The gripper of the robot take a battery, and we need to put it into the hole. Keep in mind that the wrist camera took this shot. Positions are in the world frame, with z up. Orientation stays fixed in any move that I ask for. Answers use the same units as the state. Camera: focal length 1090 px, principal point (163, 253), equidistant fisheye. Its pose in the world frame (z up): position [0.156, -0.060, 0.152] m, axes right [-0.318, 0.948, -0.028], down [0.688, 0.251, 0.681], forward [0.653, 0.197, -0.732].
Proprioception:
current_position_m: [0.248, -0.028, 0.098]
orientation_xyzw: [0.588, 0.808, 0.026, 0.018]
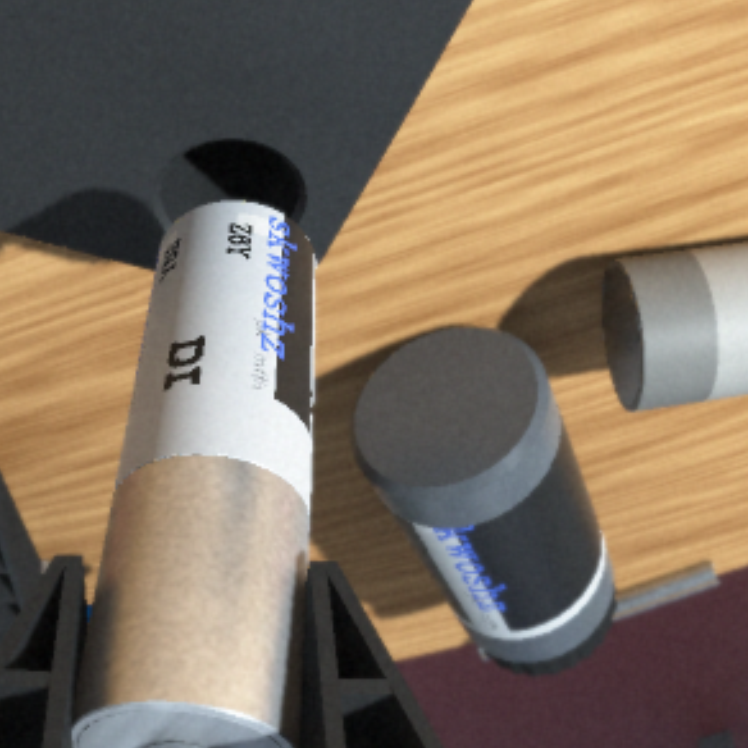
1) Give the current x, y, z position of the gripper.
[0.248, -0.028, 0.098]

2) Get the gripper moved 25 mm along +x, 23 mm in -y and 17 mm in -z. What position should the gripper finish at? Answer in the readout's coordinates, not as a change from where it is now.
[0.273, -0.051, 0.081]
